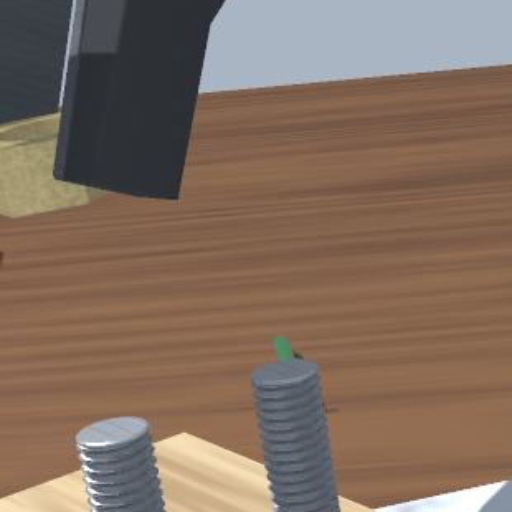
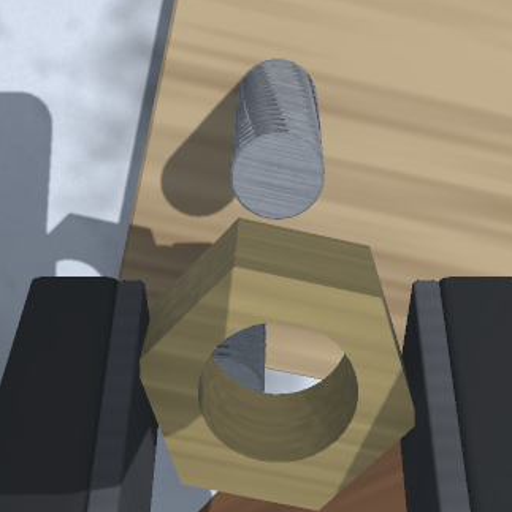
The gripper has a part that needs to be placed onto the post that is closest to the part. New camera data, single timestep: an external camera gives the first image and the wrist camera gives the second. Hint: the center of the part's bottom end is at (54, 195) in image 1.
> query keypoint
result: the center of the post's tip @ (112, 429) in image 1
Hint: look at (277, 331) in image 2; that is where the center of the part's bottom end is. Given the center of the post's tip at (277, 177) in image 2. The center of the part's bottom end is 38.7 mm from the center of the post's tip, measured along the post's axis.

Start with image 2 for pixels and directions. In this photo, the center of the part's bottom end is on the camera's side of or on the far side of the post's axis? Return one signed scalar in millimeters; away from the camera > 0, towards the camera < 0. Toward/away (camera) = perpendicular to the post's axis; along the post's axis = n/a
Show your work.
Image 2: leading end at (277, 331), post at (277, 177)
Image 1: leading end at (54, 195), post at (112, 429)
Let g be the gap along the axis, d the offset away from image 2's camera, and s the offset to the right in image 2
s ≈ 0.1 mm
In image 2 it looks 13.2 mm out along the axis: 0.39 g + 0.92 d = 13.2
In image 1 it looks 36.2 mm out along the axis: 0.95 g + 0.2 d + 0.26 s = 36.2
Solving: g = 38.5 mm, d = -2.0 mm
Final answer: -2.0

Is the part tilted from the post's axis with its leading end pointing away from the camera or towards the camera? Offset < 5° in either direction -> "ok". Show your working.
If it were straight, the part would be seen about 31° from end-on
It's seen about 28° from end-on
Its rear end leans 31 - 28 = 3° towards the camera, so its leading end points away from the camera
Final answer: ok
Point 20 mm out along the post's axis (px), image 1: (88, 309)
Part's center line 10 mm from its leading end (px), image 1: (37, 130)
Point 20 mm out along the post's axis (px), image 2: (277, 252)
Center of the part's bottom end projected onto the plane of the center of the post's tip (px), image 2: (278, 162)
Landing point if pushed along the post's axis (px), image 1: (102, 433)

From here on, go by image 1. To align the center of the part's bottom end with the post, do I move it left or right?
Right

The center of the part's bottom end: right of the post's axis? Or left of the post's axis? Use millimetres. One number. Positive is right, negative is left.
-1.6

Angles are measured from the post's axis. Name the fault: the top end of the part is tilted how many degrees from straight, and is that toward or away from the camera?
2 degrees toward the camera

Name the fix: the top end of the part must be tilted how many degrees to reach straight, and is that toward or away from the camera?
2 degrees away from the camera

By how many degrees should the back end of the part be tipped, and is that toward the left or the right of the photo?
3°, toward the right.
